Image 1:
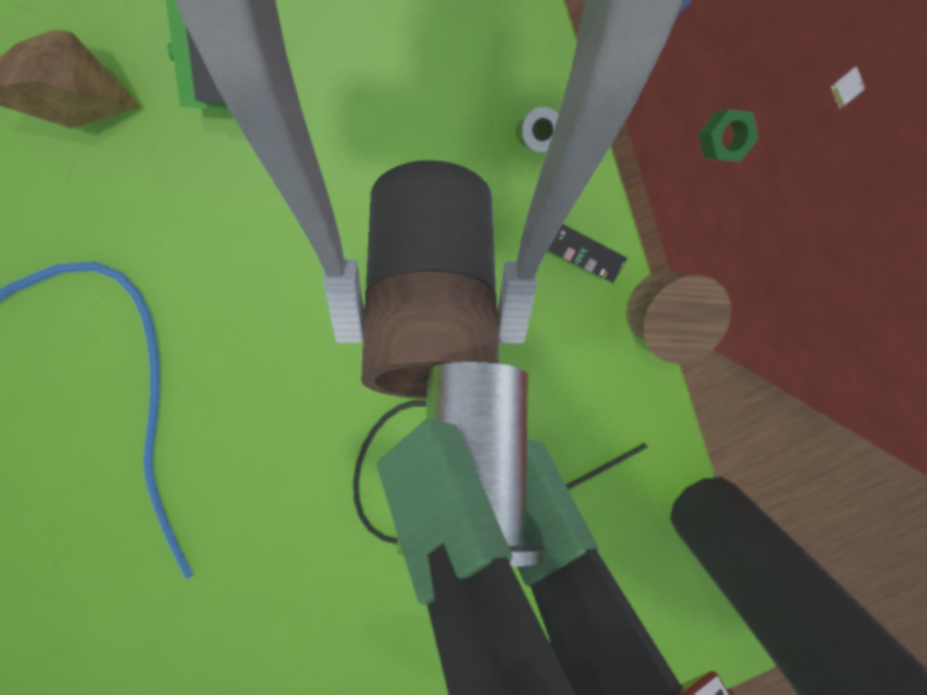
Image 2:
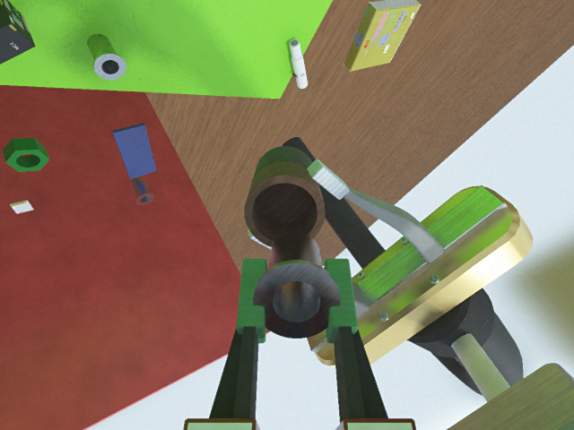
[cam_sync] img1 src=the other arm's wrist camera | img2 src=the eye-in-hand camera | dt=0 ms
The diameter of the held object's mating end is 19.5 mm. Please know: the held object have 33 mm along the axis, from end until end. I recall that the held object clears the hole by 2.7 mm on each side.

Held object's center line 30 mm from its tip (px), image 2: (296, 296)
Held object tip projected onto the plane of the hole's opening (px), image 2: (294, 252)
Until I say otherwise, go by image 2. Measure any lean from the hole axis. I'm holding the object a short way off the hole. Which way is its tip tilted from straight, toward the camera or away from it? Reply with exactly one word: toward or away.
away
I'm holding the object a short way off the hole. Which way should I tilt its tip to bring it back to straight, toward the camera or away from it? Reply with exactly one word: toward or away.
toward
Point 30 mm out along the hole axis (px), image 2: (284, 254)
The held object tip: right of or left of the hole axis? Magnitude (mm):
Right, 4 mm
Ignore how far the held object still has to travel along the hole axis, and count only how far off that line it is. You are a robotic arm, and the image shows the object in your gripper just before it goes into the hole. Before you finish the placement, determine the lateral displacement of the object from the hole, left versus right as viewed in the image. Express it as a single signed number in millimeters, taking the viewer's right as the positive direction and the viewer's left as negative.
+4 mm
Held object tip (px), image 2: (295, 255)
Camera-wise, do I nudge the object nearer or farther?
nearer
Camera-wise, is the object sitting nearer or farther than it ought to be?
farther
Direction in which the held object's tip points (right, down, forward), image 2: [0.01, -0.32, 0.95]
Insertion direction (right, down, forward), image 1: [-0.02, -0.94, 0.33]
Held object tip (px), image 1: (478, 374)
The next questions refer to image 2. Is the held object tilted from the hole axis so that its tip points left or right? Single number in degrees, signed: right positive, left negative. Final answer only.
0
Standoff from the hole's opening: 2 mm
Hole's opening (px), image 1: (431, 382)
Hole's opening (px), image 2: (284, 214)
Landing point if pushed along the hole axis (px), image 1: (478, 363)
